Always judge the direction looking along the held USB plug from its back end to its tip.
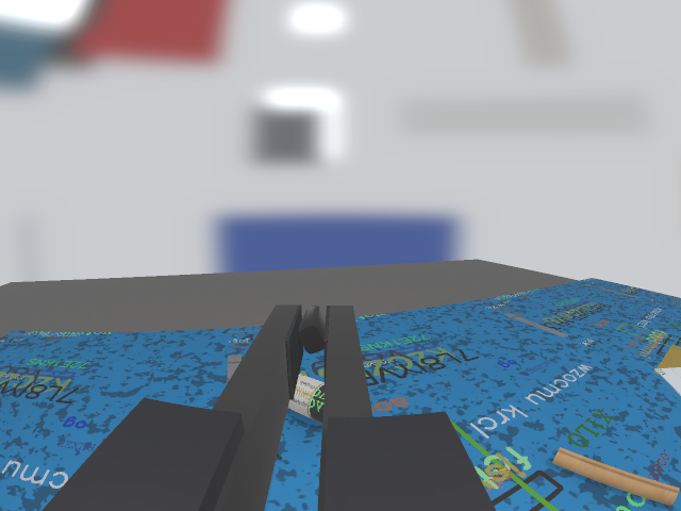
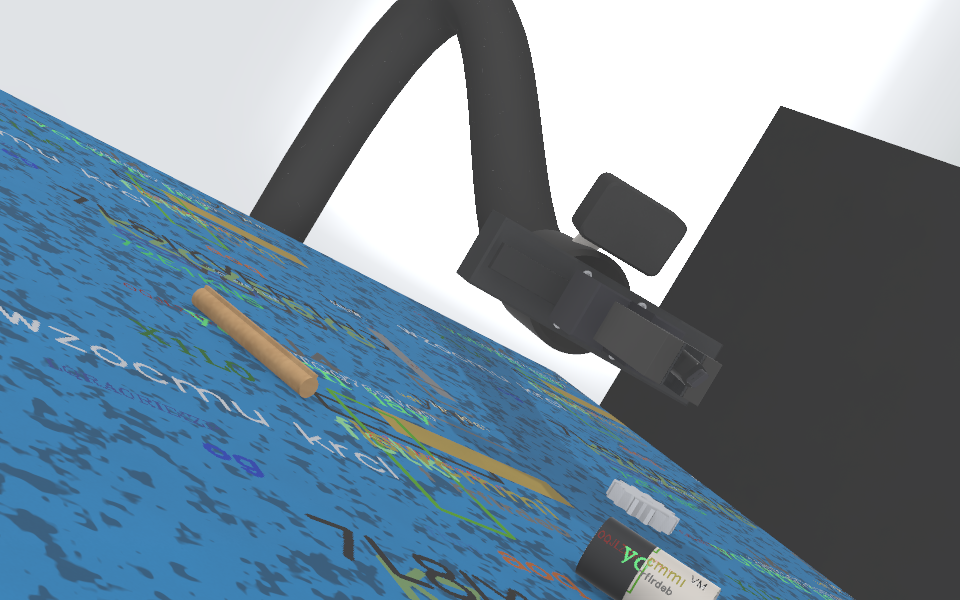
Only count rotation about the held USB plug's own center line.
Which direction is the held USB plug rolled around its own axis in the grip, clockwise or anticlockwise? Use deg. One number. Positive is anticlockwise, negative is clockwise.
22
